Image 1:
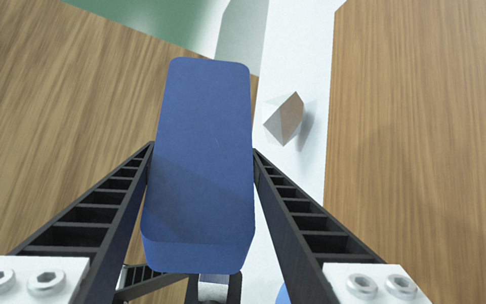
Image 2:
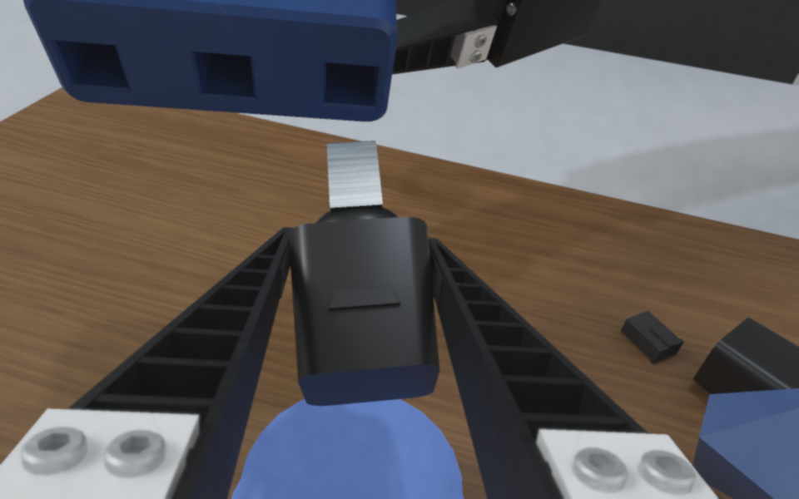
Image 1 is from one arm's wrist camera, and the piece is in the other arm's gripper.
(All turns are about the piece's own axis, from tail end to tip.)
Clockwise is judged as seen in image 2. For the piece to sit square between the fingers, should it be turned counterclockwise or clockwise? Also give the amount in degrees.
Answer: Clockwise, 5.3 degrees

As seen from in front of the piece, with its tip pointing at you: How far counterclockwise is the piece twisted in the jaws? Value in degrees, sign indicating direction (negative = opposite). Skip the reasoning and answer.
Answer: -5.3
